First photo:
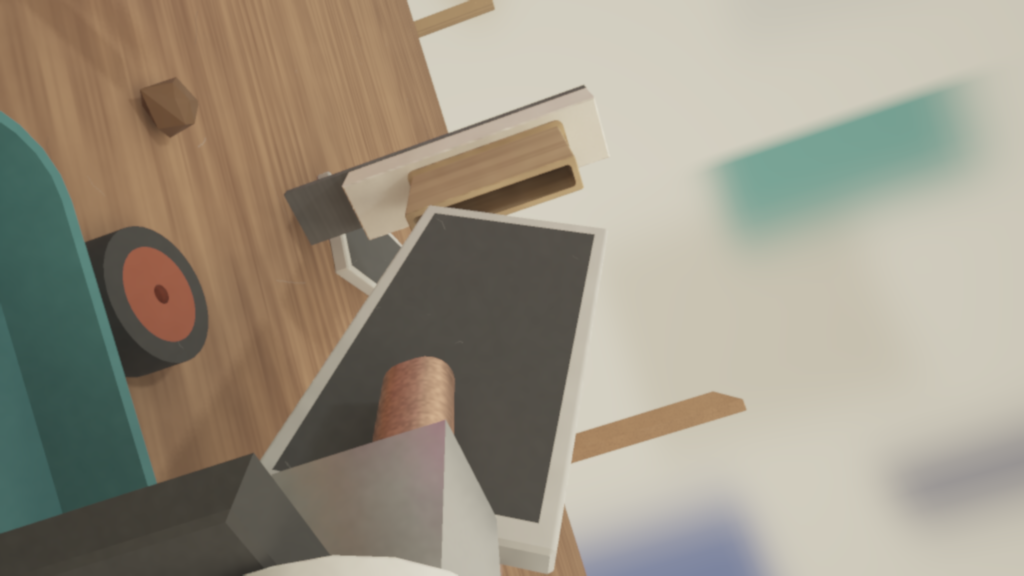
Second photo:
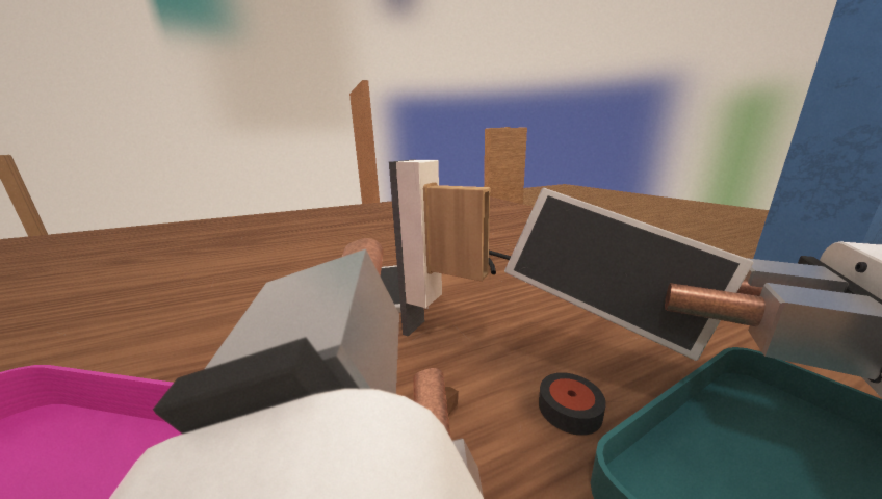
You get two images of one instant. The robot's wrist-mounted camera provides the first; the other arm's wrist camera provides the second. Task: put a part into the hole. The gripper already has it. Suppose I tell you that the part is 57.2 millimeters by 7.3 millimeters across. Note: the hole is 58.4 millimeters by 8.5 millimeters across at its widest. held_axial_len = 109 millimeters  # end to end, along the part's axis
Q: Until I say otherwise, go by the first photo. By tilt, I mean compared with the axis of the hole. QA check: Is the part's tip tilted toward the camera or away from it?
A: The tip is tilted 5° toward the camera.
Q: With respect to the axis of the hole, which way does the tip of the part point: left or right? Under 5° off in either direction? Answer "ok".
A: right
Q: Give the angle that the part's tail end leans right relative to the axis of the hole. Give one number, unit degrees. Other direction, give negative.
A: -17
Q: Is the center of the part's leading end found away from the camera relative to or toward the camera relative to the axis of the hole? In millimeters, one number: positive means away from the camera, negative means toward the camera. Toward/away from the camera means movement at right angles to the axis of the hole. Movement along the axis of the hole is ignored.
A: -0.4
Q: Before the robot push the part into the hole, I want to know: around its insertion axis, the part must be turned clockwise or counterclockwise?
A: Counterclockwise
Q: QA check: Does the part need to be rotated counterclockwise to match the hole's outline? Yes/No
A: Yes
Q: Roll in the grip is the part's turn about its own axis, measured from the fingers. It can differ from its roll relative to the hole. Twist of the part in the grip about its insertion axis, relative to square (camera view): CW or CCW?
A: CW
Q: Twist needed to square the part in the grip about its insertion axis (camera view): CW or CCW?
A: CCW
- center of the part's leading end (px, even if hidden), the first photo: (516, 225)
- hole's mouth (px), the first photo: (494, 201)
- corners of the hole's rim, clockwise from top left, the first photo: (411, 218), (570, 163), (577, 185), (421, 239)
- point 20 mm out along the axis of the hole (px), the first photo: (497, 224)
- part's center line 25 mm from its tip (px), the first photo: (498, 269)
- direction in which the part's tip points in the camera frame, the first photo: [0.20, -0.58, 0.79]
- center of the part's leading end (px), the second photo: (523, 230)
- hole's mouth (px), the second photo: (485, 235)
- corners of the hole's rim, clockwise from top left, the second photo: (484, 192), (489, 190), (487, 273), (482, 277)
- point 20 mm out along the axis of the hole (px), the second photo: (515, 239)
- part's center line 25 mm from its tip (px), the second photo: (562, 246)
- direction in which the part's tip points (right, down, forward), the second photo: [-0.85, -0.41, 0.33]
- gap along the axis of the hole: 24.6 mm
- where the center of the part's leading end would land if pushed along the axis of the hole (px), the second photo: (486, 227)
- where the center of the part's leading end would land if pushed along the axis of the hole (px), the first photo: (510, 198)
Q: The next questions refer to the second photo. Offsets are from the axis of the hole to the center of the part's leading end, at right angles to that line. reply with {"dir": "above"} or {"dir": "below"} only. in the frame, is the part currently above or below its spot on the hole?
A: {"dir": "above"}
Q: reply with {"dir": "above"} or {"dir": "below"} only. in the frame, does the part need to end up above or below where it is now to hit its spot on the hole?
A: {"dir": "below"}
